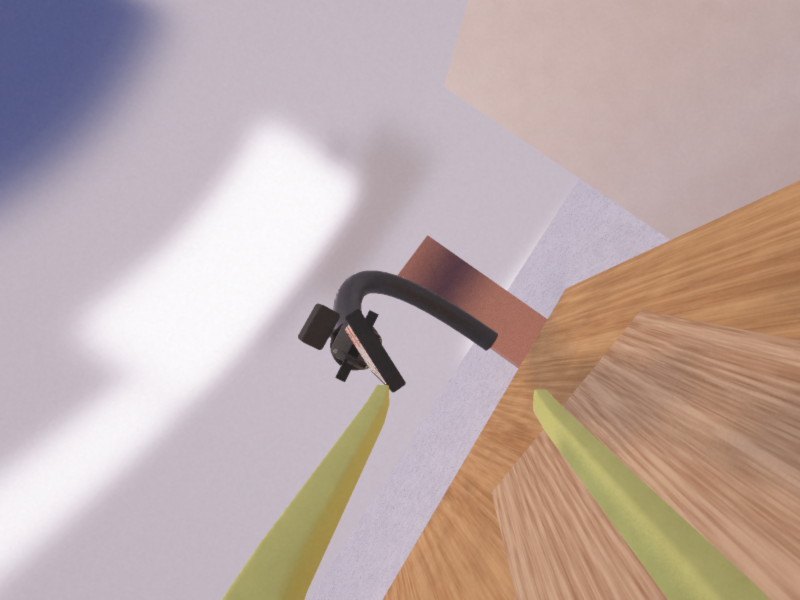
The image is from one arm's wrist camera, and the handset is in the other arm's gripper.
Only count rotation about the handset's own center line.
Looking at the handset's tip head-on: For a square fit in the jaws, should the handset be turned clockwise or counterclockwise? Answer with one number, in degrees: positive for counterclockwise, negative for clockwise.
30.9

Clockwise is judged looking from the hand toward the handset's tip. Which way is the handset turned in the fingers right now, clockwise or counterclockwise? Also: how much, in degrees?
30.9° counterclockwise
